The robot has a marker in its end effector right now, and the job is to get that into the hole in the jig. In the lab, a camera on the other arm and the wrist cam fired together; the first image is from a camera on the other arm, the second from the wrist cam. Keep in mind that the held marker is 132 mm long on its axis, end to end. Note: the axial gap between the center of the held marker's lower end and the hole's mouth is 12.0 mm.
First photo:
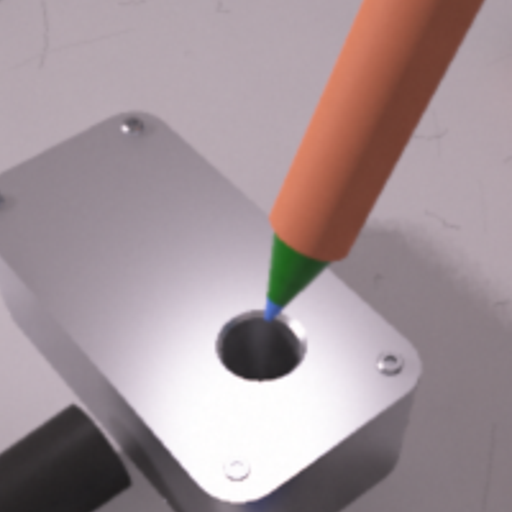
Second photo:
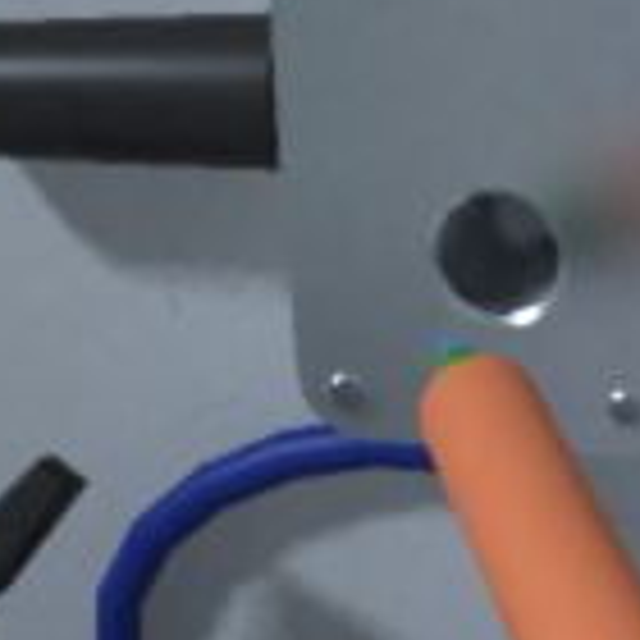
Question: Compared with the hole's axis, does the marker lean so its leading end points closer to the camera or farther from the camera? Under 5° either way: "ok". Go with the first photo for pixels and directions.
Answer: Closer
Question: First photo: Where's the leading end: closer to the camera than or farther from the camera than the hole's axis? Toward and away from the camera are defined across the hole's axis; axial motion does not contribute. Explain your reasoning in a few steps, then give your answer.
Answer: The first photo: leading end at x=268, y=318, hole at x=261, y=345
The second photo: leading end at x=448, y=344, hole at x=495, y=258
Let g be the gap along the axis, d the offset away from the first photo's camera, and s the offset to the right in the first photo
s ≈ 1.1 mm
In the first photo it looks 3.7 mm out along the axis: 0.63 g + 0.78 d - 0.01 s = 3.7
In the second photo it looks 9.4 mm out along the axis: 0.41 g - 0.91 d + 0.05 s = 9.4
Solving: g = 11.9 mm, d = -4.9 mm
Answer: Closer
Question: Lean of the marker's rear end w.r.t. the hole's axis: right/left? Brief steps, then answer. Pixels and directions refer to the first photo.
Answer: Leading end at x=268, y=318
30 mm back along its center line: x=366, y=117
If it were straight, that would be at x=265, y=132
The difference has a component of 104.8 px right
At about 8.95 px/mm, that's 104.8 / 8.95 = 11.7 mm
Its rear end leans asin(11.7 / 30) = 23° that way, so its leading end points left
Answer: Right
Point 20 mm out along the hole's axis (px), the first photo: x=258, y=250
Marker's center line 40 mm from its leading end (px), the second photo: x=551, y=558
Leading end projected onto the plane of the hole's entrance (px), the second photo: x=478, y=299
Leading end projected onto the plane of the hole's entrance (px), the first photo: x=269, y=370
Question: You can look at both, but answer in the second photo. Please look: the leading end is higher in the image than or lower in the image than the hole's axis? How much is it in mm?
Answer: Lower, 4.5 mm
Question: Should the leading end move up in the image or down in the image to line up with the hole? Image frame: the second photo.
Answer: Up
